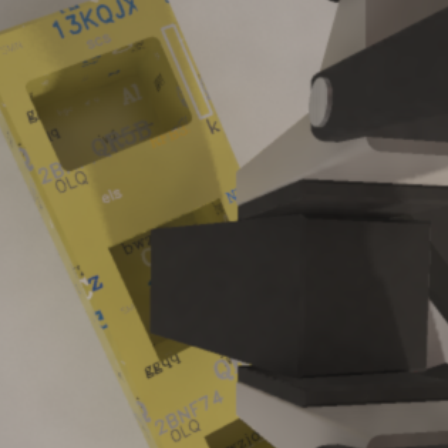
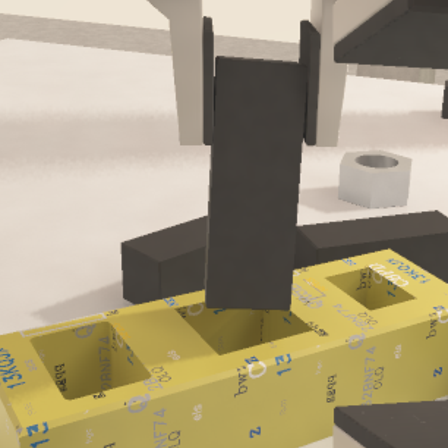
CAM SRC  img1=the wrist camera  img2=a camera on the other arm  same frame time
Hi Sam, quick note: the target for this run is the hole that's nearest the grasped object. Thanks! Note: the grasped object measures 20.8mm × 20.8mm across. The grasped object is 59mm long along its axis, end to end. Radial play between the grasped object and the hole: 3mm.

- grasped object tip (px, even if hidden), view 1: [197, 281]
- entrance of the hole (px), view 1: [190, 279]
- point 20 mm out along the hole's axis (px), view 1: [213, 277]
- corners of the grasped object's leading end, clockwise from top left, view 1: [152, 232], [240, 235], [239, 327], [151, 329]
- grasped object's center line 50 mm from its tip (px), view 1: [330, 293]
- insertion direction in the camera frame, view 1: [-0.28, 0.00, 0.96]
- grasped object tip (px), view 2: [245, 297]
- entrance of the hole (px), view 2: [243, 319]
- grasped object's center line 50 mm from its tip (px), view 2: [257, 99]
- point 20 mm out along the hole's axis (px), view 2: [244, 248]
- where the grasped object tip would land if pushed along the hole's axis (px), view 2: [245, 319]
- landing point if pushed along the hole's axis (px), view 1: [190, 281]

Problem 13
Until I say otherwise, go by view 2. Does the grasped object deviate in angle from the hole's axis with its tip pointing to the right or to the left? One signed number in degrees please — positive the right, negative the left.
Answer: -2

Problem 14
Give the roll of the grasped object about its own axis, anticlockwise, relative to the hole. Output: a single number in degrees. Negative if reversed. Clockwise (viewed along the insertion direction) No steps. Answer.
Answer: -25

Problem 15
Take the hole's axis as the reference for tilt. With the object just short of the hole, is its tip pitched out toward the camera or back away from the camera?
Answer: Out toward the camera

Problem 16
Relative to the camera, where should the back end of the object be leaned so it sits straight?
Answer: Toward the camera

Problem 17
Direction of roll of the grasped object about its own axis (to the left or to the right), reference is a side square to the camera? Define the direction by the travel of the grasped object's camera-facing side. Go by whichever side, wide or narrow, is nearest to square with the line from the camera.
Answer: right
